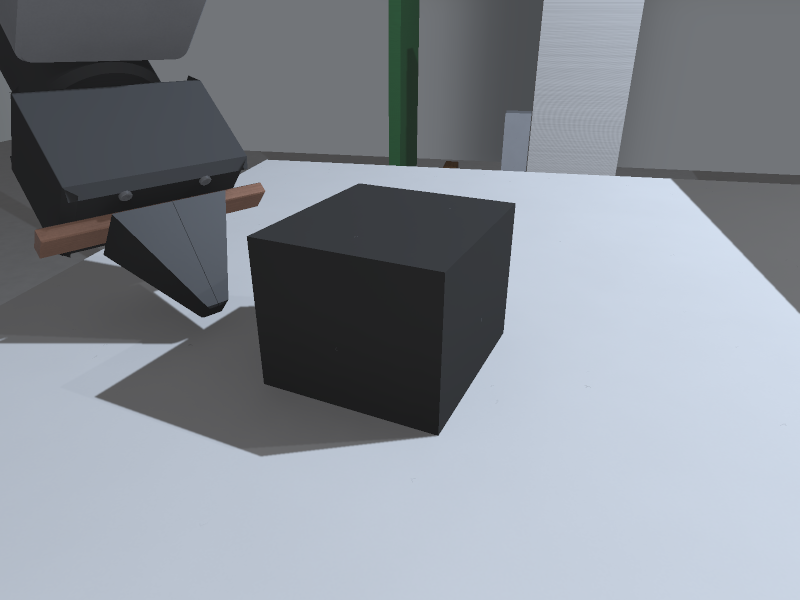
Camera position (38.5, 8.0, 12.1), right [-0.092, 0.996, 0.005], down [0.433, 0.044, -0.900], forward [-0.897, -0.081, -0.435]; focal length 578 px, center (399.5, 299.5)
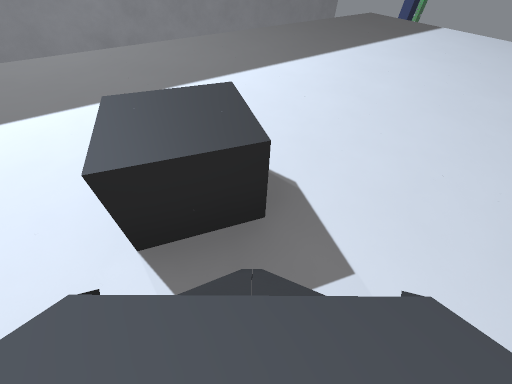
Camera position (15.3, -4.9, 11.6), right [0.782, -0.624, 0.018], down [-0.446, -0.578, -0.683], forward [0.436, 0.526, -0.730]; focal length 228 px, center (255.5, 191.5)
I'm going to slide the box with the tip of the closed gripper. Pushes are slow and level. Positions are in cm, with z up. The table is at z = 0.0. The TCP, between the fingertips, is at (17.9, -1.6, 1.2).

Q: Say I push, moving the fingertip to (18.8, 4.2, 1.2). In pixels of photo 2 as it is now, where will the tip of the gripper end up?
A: (205, 196)

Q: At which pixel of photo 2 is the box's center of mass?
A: (187, 160)

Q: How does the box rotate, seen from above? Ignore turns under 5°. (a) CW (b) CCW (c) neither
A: c

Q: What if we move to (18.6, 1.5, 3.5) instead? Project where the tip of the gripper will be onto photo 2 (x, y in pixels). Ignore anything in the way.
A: (223, 198)
